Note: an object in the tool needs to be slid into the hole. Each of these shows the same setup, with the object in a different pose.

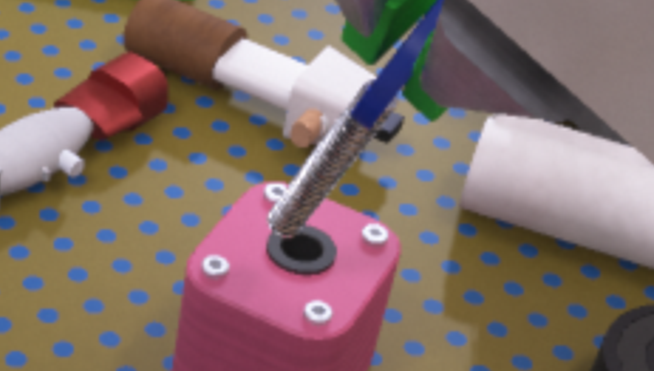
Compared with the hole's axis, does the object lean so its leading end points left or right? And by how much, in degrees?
Left, 18°

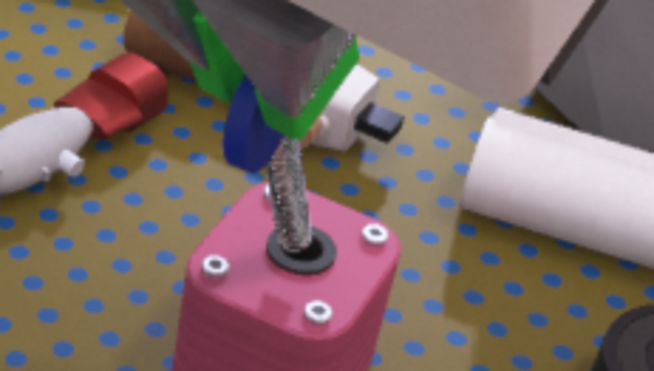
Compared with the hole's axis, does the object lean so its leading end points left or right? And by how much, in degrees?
Right, 9°

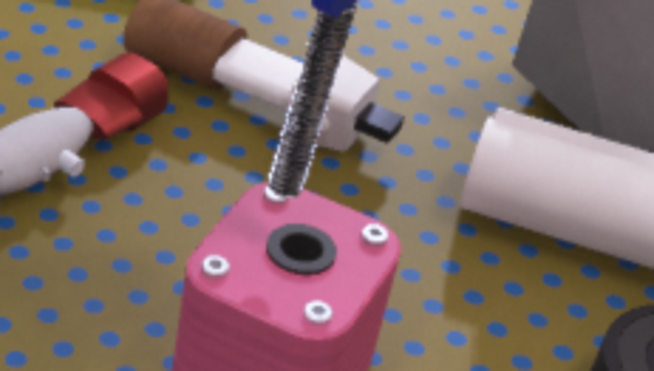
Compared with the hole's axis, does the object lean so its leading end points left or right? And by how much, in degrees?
Left, 5°

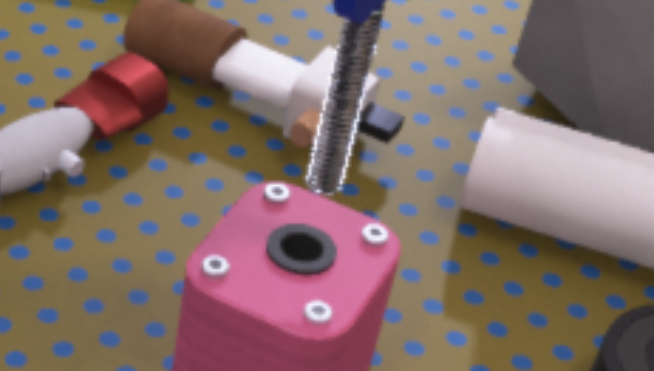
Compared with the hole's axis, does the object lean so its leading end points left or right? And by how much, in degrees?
Left, 1°

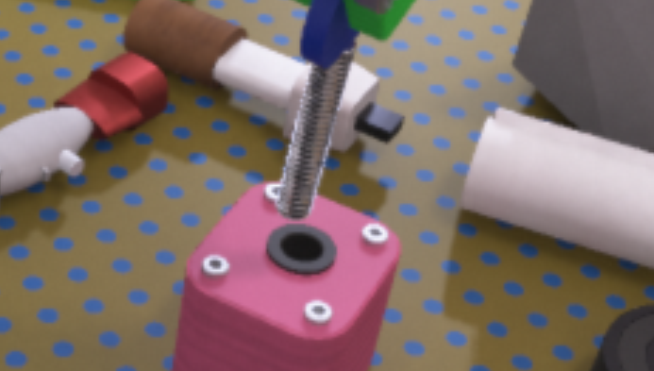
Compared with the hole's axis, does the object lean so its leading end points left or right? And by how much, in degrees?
Left, 3°

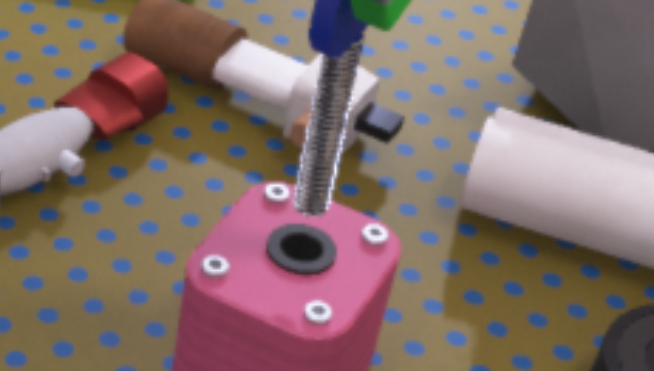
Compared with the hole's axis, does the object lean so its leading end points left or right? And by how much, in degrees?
0°

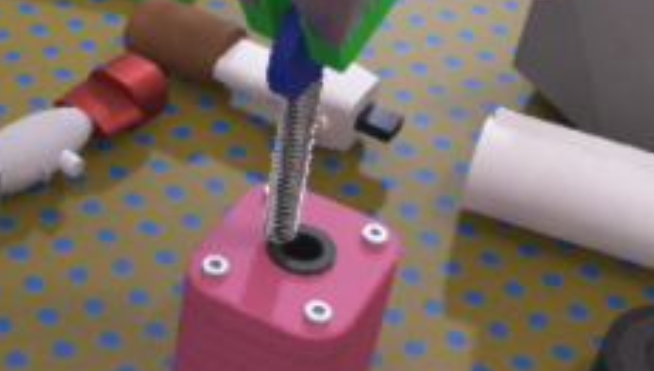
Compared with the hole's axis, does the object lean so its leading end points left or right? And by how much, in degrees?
Right, 1°

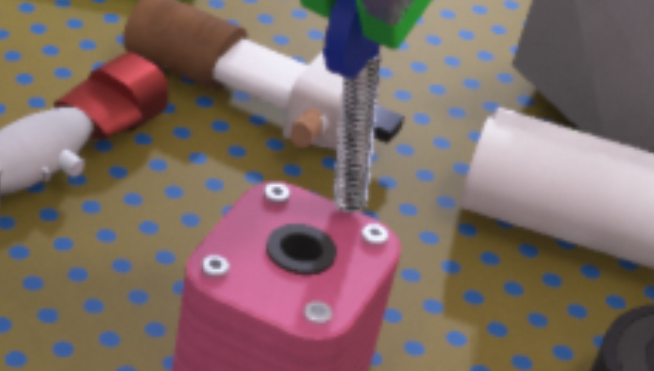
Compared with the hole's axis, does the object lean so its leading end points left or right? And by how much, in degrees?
Right, 6°
